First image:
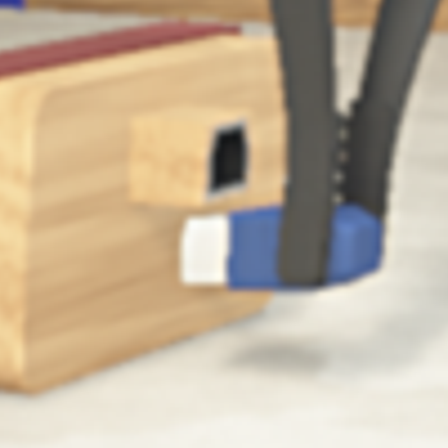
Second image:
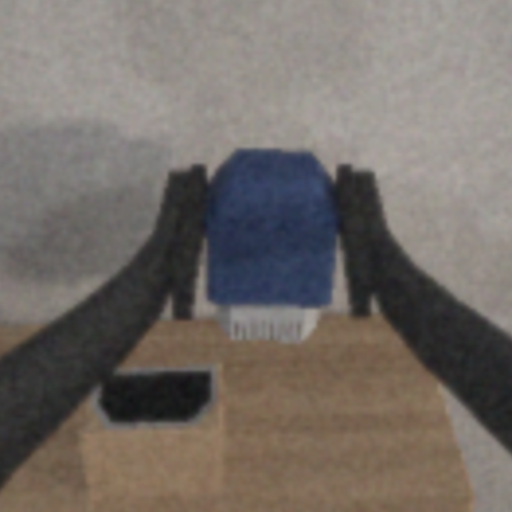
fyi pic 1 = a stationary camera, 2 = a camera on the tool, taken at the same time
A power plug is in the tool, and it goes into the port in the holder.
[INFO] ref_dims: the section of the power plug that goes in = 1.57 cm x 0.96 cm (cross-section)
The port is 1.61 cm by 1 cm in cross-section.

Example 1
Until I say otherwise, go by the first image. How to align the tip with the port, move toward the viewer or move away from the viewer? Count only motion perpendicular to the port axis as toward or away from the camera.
Away
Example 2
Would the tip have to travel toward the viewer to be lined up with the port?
No
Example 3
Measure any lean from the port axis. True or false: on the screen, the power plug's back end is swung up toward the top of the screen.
True
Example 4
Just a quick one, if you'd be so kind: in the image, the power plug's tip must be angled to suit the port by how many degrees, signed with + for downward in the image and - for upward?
-4°
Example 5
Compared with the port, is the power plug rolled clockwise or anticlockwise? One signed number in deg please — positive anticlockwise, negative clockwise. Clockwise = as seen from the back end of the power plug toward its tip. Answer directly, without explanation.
-3
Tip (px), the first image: [203, 246]
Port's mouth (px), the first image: [228, 158]
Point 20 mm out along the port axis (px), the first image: [340, 167]
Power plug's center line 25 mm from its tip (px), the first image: [345, 249]
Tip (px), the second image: [266, 319]
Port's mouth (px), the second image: [154, 396]
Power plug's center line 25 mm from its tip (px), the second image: [273, 187]
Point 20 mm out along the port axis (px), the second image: [144, 286]
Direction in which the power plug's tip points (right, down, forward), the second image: [-0.04, 0.83, 0.56]
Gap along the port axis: 3.6 mm
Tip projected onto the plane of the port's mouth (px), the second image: [266, 337]
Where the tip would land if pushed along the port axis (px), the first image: [182, 244]
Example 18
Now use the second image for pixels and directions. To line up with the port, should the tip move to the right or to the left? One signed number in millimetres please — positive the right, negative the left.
-17.3
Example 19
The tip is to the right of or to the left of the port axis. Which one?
Right
